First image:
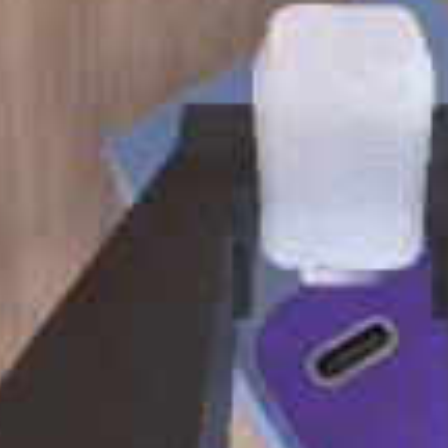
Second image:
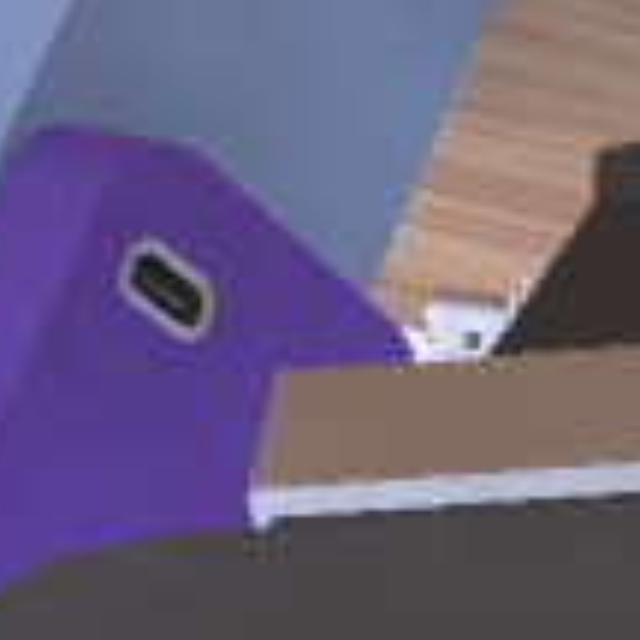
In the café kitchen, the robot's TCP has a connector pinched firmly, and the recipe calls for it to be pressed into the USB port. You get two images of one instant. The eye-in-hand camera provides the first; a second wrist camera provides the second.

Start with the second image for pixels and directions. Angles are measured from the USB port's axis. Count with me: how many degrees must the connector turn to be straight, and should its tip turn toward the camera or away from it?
8 degrees, away from the camera.
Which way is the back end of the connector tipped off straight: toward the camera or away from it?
The back end is tipped away from the camera.
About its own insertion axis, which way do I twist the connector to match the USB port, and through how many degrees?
Counterclockwise, through 32 degrees.
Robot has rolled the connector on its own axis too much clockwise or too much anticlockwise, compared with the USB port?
clockwise
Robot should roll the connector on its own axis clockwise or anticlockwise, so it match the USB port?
anticlockwise
